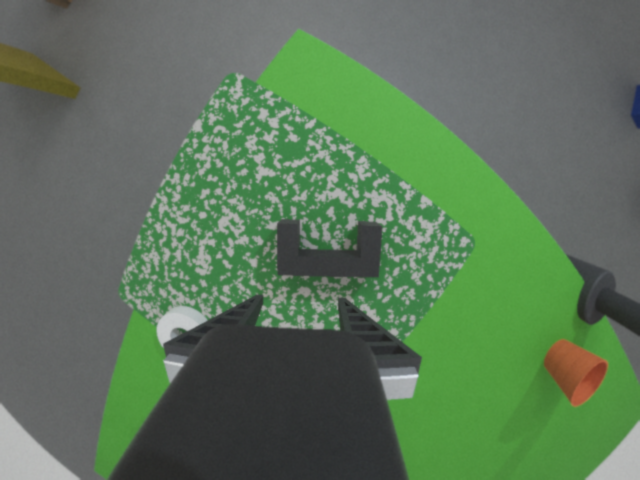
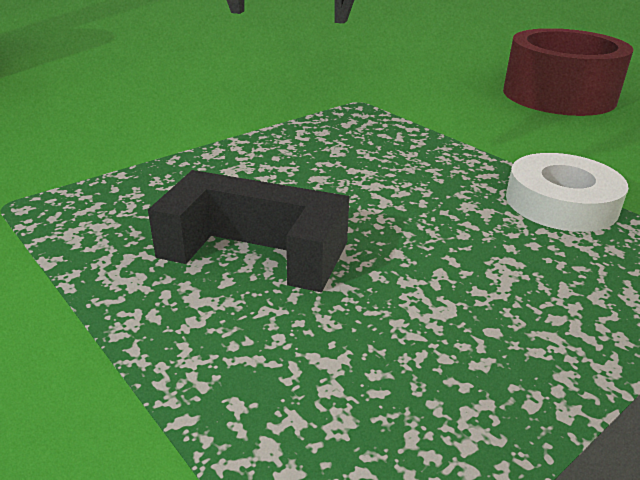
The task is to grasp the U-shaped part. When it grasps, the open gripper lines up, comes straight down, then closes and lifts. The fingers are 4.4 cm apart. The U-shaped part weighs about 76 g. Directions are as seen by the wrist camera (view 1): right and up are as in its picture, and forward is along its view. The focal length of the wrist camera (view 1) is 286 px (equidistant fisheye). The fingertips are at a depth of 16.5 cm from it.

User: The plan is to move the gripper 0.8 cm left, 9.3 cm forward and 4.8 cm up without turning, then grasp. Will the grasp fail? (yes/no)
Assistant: no

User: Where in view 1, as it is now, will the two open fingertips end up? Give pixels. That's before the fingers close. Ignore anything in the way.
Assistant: (274, 225) and (322, 226)

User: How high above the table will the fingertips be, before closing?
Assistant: 2.3 cm
